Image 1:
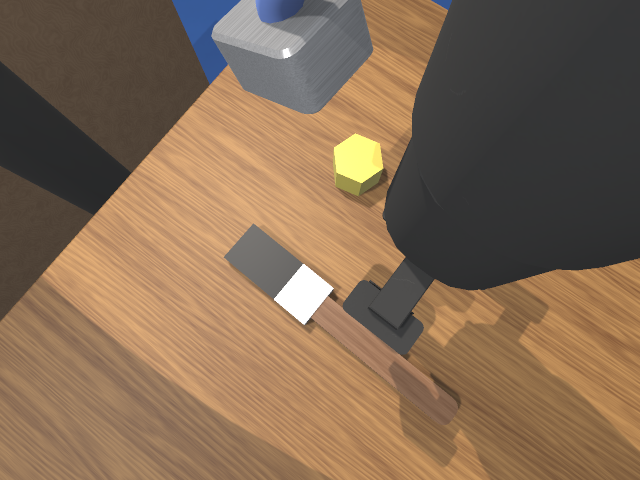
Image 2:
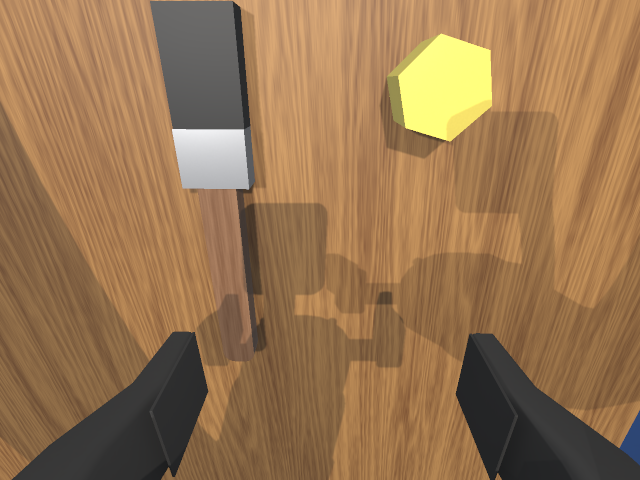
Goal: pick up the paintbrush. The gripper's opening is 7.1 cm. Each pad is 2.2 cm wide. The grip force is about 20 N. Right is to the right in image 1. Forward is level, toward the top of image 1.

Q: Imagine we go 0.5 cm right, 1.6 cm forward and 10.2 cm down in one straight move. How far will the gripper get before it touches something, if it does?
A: About 9.3 cm
